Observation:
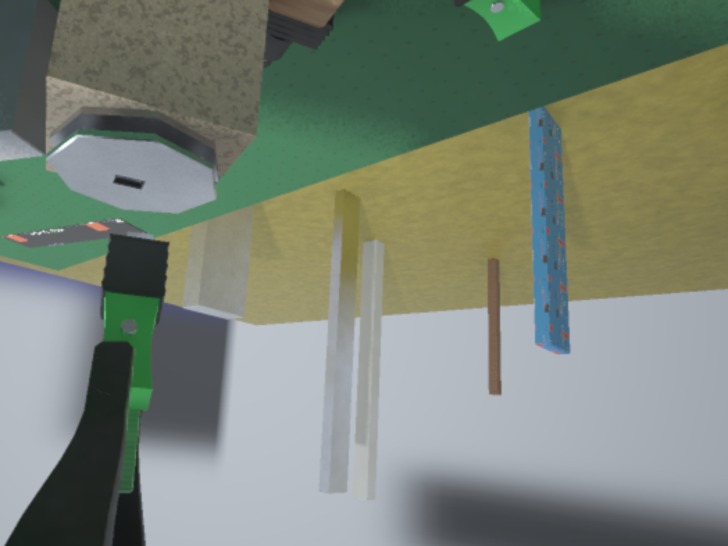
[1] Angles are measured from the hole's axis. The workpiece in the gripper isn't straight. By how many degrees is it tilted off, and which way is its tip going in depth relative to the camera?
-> 25°, tip away from the camera

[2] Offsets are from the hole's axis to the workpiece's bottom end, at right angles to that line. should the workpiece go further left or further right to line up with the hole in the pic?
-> further left

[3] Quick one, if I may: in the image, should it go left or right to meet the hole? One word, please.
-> left

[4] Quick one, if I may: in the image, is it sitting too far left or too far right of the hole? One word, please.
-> right

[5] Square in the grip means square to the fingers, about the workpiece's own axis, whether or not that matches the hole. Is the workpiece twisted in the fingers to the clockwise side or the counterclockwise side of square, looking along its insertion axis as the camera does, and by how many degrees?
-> the clockwise side, 12 degrees

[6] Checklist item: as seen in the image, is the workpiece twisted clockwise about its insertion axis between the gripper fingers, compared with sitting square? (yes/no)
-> Yes
